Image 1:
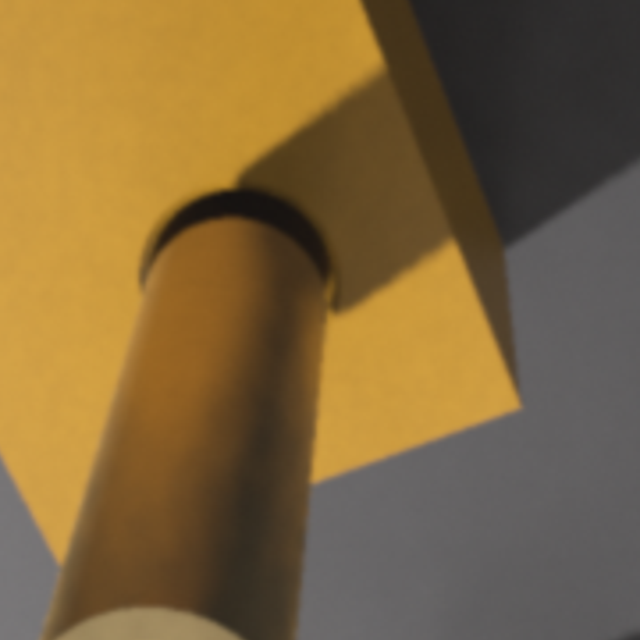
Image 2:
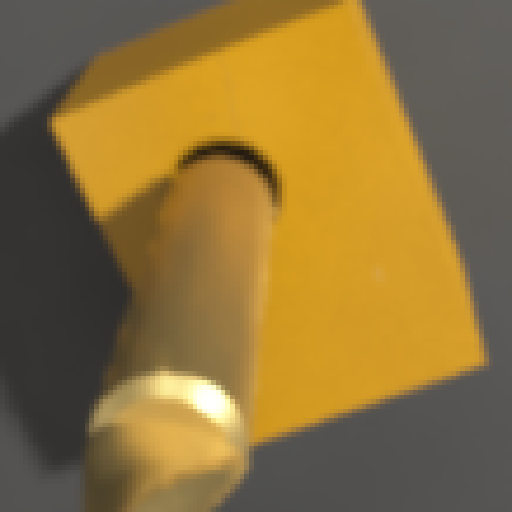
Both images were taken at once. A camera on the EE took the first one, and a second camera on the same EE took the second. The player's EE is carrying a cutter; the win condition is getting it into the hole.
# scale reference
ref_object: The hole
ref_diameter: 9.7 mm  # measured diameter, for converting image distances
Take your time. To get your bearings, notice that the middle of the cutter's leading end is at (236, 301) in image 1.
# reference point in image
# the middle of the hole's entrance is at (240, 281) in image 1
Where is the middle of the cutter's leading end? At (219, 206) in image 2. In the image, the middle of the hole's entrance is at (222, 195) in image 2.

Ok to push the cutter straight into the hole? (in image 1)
Yes. It's lined up and straight, so guide it straight in.
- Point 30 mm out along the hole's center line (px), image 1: (191, 538)
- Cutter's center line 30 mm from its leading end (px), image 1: (184, 572)
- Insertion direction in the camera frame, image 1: [0.00, -0.53, 0.85]
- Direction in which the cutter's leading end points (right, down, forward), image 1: [0.00, -0.53, 0.85]
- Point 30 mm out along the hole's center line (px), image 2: (190, 339)
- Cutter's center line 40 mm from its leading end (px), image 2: (171, 432)
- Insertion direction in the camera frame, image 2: [0.00, -0.51, 0.86]
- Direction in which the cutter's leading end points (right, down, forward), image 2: [0.00, -0.51, 0.86]
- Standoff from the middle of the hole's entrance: 2.9 mm
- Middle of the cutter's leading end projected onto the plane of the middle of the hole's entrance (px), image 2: (222, 195)
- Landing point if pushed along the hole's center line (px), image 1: (240, 281)
